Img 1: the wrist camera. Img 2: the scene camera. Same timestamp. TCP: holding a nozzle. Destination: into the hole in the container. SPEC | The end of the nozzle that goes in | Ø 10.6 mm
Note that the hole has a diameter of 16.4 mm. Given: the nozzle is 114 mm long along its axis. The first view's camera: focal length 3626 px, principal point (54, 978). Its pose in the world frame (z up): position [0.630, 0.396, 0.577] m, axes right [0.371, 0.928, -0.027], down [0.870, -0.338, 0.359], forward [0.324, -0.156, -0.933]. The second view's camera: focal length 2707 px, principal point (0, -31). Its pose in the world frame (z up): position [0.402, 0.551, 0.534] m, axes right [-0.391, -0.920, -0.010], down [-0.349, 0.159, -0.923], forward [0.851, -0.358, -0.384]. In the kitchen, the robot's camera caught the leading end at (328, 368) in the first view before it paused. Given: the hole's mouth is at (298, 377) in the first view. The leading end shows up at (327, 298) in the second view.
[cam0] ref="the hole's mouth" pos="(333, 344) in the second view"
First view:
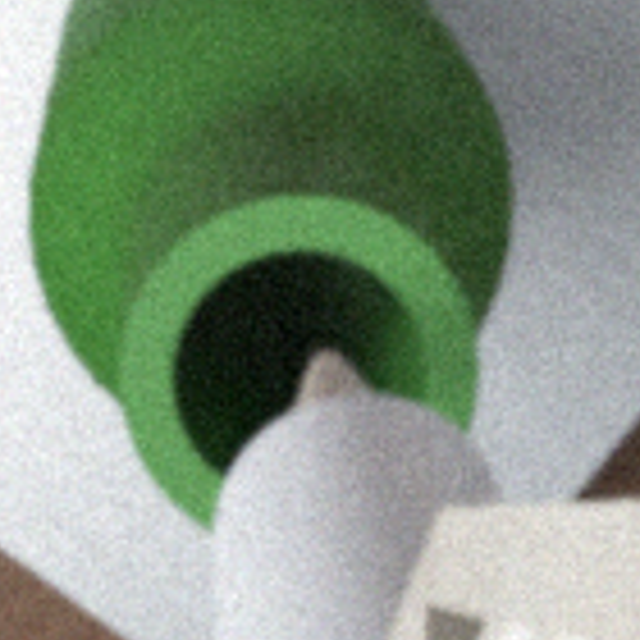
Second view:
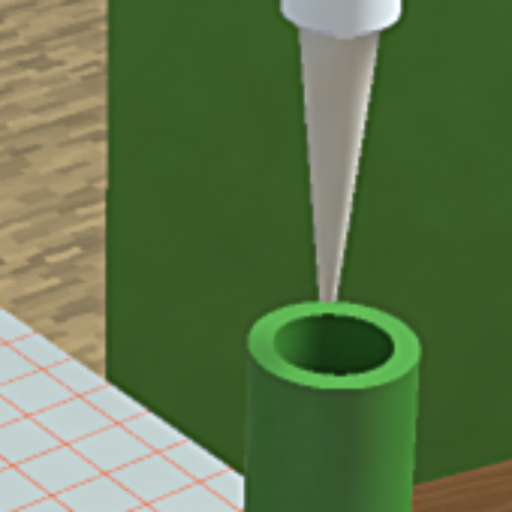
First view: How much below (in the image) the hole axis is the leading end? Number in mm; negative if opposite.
-2.3
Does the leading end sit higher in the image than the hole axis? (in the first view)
Yes
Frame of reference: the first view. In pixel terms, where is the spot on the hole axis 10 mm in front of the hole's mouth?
(304, 411)
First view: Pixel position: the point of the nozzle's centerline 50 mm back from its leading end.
(368, 581)
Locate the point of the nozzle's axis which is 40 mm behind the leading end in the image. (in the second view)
(339, 22)
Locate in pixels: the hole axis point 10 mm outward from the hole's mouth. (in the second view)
(336, 278)
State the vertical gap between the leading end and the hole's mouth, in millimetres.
8.3 mm
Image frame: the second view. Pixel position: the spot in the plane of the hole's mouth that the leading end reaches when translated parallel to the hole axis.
(325, 353)
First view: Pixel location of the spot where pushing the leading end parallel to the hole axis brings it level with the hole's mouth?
(322, 342)
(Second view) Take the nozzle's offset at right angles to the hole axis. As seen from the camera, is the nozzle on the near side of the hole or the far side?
near
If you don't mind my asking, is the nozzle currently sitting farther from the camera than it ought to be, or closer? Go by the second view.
closer
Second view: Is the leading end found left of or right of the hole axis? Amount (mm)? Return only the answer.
Left, 1.1 mm
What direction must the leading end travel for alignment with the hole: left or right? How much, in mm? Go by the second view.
Right, 1.1 mm
